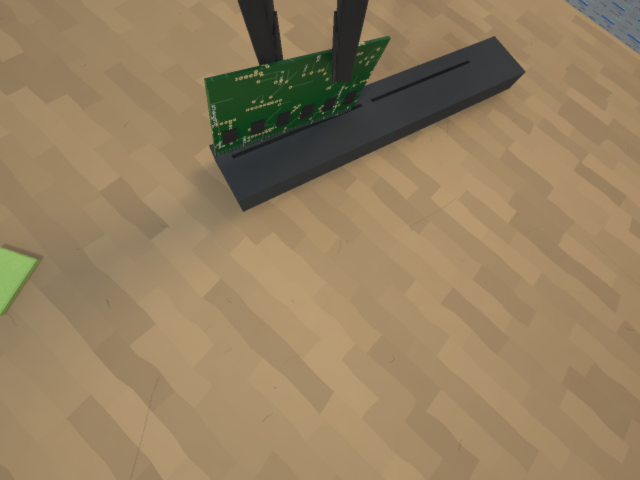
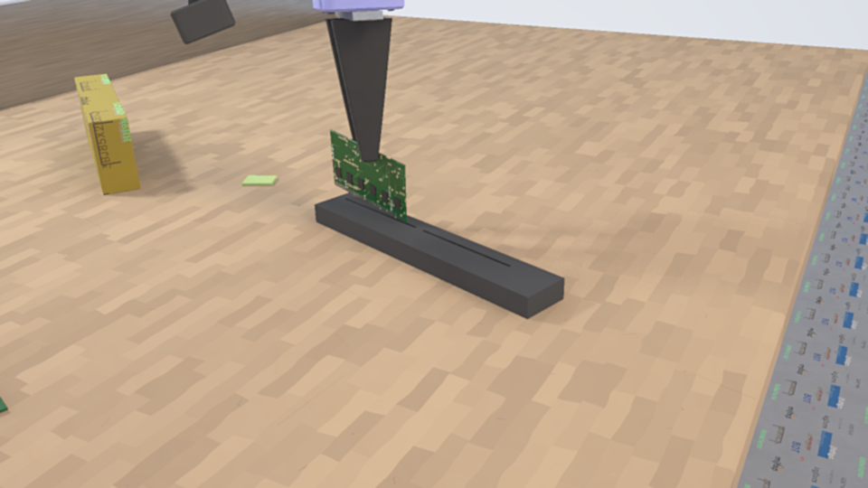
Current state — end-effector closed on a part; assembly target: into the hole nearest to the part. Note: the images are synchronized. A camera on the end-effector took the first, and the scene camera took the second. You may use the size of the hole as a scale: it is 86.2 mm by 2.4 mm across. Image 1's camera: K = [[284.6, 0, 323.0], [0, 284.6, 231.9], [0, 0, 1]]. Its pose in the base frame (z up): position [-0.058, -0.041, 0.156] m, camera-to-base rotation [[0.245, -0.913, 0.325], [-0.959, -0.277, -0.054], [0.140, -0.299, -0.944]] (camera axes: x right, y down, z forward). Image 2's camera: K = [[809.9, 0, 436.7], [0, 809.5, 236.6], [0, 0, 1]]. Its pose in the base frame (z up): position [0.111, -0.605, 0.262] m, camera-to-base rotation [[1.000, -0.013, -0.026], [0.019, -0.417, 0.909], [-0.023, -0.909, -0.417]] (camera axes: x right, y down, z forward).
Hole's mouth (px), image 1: (301, 129)
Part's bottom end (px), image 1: (289, 130)
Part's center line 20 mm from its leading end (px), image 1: (296, 105)
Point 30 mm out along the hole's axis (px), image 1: (305, 89)
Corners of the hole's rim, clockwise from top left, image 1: (233, 154), (359, 103), (361, 106), (235, 157)
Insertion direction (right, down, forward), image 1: [-0.14, 0.30, 0.94]
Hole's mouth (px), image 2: (378, 212)
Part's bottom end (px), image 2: (369, 202)
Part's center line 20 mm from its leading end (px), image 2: (368, 180)
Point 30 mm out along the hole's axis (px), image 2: (376, 176)
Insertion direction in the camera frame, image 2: [0.02, 0.91, 0.42]
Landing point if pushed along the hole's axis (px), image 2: (369, 209)
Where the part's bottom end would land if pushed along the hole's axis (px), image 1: (289, 136)

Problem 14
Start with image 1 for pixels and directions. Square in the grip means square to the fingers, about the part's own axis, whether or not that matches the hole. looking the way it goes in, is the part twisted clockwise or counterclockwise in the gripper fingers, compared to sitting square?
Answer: counterclockwise

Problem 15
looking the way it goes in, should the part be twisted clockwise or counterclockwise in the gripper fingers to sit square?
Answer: clockwise

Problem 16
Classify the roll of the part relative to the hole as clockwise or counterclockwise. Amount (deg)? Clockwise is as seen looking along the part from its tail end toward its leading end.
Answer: Counterclockwise, 1°

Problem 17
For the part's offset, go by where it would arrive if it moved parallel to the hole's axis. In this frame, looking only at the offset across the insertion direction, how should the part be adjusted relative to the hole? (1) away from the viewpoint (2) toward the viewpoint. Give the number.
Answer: 1

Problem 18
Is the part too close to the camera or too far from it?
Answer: Too close

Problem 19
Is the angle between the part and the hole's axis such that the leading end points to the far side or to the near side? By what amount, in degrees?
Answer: Far side, 1°

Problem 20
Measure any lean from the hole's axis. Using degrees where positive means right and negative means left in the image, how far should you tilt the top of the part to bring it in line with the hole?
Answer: -8°

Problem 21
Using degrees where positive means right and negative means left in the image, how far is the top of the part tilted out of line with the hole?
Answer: 8°

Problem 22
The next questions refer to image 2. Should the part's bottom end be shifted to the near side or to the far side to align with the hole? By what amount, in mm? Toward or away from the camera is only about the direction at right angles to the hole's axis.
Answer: Near side, 6 mm
